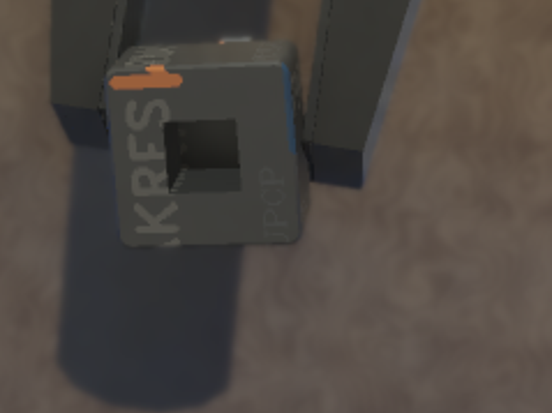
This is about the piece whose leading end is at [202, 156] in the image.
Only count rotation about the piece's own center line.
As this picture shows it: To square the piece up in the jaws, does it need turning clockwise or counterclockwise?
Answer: Clockwise
